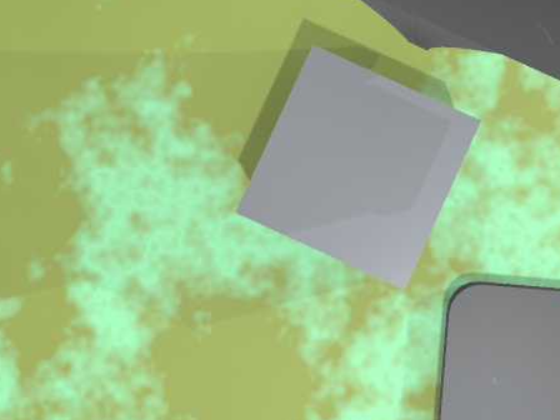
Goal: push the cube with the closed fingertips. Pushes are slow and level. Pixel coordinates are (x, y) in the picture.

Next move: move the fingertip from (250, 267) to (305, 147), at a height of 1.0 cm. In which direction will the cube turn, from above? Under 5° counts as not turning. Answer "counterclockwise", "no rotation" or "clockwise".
clockwise
